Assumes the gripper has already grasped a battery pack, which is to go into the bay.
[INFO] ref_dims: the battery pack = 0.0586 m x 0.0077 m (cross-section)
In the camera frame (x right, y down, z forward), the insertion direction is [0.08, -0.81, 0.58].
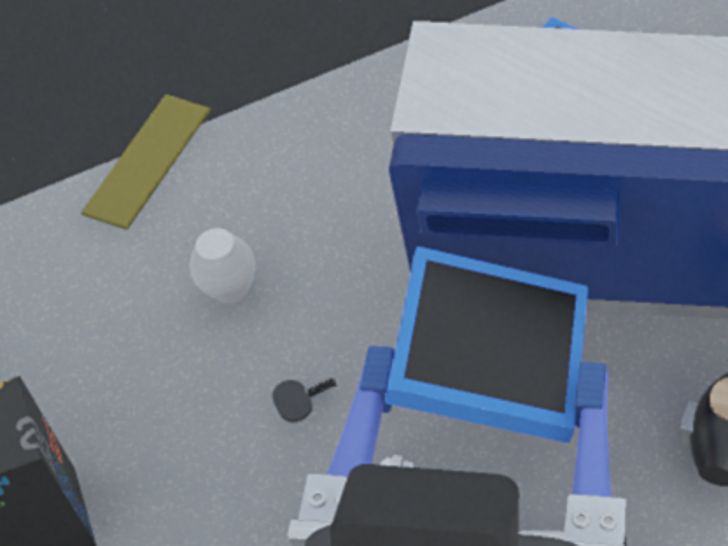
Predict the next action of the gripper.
Tilt the battery pack's tail end 10° away from the camera, pivoting on its leading end. Turn it 16° counterclockwise, as seen from its tail end. Move the battery pack 3 mm right and 12 mm towards the camera. Then slide it straight in.

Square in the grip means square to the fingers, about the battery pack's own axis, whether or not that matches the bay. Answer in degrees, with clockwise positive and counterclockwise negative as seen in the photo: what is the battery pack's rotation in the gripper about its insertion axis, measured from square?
+14°

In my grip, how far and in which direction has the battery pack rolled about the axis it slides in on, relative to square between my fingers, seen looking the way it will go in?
14° clockwise

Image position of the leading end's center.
[501, 274]

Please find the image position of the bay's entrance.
[517, 228]

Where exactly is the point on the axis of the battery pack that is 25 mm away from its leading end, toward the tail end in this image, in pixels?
[492, 329]

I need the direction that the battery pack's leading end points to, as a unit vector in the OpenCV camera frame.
[0.05, -0.71, 0.71]

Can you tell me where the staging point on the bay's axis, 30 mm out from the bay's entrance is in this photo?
[506, 303]

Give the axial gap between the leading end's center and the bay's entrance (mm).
11

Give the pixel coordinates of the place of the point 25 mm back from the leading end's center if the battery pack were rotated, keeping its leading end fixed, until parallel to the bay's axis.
[491, 337]

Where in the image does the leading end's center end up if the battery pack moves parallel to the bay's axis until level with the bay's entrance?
[505, 247]

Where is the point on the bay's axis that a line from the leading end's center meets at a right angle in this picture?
[513, 255]
